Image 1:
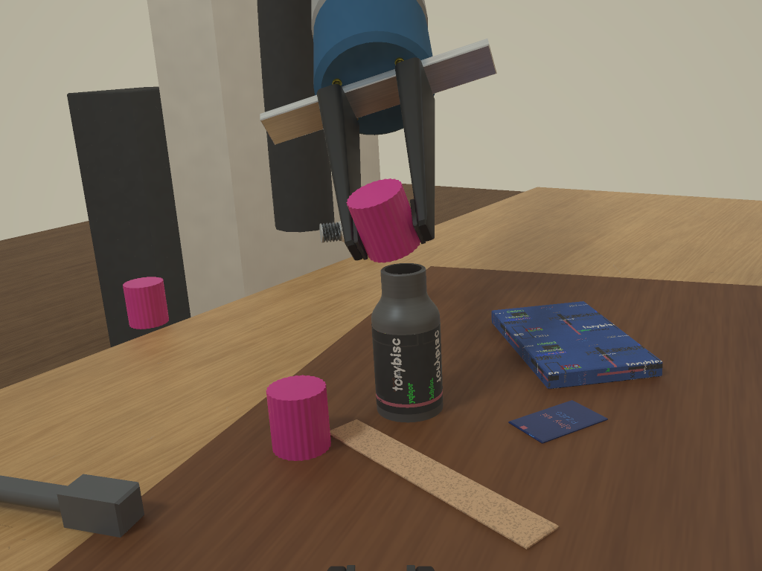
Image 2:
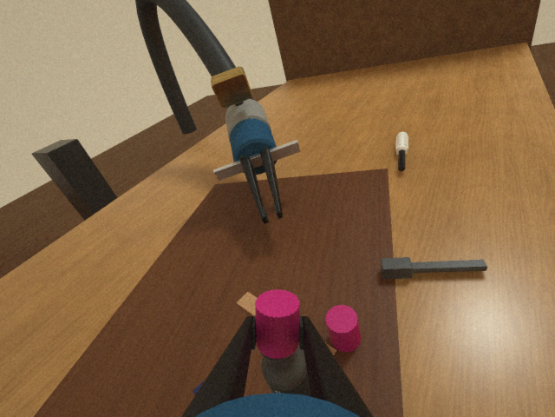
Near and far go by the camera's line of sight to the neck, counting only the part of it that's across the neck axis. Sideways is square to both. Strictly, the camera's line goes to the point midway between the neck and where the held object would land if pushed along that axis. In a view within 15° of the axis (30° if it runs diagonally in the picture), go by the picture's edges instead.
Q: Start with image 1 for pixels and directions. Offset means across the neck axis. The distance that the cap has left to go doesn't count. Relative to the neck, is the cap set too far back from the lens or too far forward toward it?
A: Too far back from the lens, 4.0 mm.
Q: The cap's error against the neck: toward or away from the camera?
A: Away
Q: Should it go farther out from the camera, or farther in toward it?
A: Farther in toward the camera, 4.0 mm.
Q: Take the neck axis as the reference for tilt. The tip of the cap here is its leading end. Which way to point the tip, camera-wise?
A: Toward the camera.
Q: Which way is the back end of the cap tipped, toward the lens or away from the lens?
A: Toward the lens
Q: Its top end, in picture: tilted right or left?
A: left
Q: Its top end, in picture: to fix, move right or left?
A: right
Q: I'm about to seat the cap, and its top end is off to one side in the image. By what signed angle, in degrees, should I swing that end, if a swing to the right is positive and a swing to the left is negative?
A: 16°
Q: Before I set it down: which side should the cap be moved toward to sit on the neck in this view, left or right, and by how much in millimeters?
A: Right, 3.2 millimeters
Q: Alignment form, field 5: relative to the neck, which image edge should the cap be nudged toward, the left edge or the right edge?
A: Right edge
